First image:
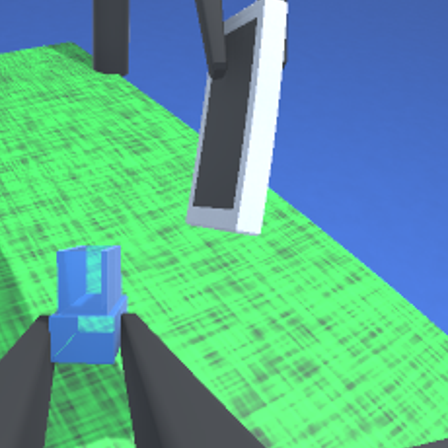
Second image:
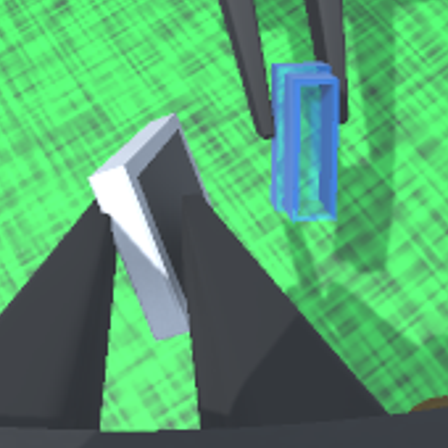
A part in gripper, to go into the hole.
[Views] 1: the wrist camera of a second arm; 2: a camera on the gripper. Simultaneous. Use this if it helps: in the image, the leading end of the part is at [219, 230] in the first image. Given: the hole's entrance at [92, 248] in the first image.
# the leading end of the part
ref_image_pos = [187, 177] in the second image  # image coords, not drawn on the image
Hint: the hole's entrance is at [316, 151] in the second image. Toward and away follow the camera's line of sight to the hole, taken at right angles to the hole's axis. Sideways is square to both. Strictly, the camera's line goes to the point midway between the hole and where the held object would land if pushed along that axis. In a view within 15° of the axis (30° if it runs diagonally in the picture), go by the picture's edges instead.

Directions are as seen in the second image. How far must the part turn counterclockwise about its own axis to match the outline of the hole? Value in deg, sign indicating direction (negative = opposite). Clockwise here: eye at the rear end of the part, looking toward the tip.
-20.9

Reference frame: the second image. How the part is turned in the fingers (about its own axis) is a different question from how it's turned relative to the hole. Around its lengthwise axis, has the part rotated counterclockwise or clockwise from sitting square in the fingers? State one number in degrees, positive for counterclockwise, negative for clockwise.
20.8

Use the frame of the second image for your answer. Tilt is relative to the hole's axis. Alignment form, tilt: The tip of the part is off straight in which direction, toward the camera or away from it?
The tip is off straight by 5.9° away from the camera.

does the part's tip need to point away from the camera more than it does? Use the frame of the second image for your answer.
no

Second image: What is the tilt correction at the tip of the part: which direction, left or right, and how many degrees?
Left, 9.0°

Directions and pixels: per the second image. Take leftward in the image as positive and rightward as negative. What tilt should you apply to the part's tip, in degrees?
9.0°

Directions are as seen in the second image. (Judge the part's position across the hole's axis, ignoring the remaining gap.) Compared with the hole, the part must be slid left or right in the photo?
Right
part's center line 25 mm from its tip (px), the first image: [234, 129]
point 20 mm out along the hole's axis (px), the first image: [92, 165]
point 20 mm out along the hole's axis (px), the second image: [336, 170]
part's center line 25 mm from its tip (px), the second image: [169, 206]
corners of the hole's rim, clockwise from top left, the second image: [300, 85], [333, 84], [330, 214], [298, 216]
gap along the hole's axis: 3.7 mm
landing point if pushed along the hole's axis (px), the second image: [186, 173]
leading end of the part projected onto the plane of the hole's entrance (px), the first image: [219, 245]
